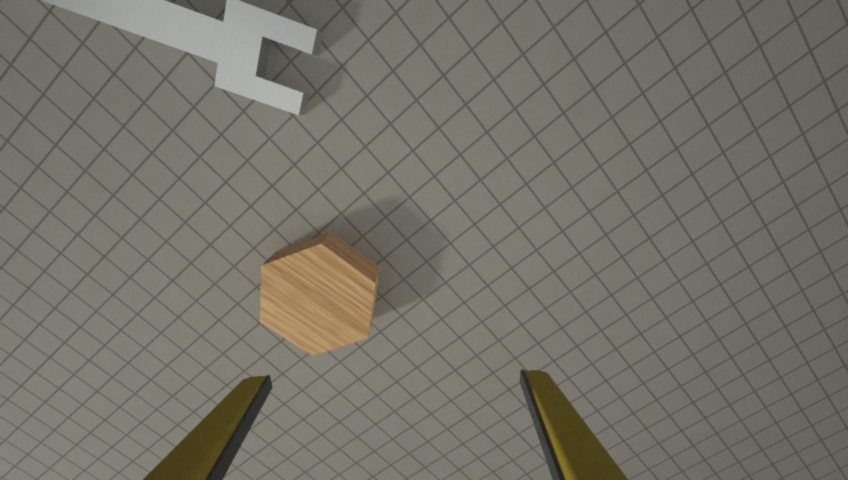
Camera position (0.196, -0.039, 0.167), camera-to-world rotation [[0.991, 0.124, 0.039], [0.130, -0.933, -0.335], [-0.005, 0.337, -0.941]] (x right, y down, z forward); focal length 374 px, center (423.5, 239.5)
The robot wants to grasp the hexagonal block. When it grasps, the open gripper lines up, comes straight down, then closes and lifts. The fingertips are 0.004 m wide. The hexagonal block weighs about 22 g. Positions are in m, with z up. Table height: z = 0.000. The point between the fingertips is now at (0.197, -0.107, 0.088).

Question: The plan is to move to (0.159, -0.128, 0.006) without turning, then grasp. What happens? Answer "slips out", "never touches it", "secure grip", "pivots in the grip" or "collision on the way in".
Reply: secure grip
